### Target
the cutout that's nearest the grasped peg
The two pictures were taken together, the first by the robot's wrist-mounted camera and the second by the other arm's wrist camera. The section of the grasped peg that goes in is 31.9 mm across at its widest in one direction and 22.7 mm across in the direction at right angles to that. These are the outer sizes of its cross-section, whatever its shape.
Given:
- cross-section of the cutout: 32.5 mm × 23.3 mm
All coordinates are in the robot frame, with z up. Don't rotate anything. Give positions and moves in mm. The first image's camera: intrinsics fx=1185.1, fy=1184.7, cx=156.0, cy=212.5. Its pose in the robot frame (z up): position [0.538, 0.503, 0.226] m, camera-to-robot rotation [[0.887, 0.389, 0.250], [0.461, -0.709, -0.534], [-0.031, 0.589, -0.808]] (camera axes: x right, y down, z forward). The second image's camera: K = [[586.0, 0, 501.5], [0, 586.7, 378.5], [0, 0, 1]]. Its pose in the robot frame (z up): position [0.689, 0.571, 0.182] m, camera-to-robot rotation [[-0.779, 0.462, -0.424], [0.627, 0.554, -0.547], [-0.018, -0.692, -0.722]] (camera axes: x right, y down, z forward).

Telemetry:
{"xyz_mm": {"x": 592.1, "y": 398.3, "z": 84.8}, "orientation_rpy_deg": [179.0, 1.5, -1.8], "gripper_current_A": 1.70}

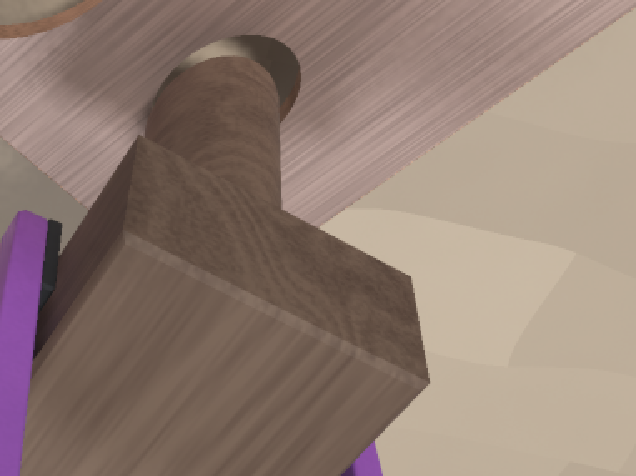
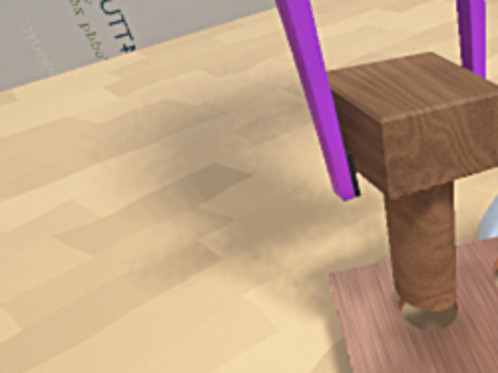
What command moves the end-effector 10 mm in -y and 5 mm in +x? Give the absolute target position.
{"x": 597.1, "y": 388.3, "z": 84.8}
